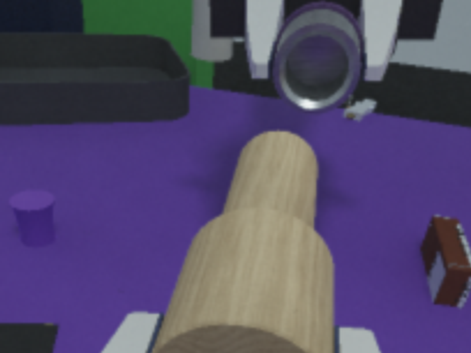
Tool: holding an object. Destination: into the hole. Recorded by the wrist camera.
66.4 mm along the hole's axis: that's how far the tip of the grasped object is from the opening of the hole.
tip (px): [277, 169]
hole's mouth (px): [316, 71]
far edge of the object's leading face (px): [272, 204]
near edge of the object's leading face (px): [281, 131]
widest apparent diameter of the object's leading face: 80 px
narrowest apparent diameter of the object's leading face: 74 px
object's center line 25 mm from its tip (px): [268, 214]
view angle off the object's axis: 26°
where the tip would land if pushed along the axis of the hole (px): [291, 89]

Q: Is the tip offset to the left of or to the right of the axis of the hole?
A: left

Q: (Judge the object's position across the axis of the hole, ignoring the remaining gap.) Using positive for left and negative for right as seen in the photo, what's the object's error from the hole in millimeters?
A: +8.0 mm

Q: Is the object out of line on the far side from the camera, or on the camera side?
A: On the far side from the camera, 7.0 mm.

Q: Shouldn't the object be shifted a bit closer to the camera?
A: Yes

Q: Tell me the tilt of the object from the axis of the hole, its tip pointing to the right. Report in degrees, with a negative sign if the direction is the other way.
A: 0
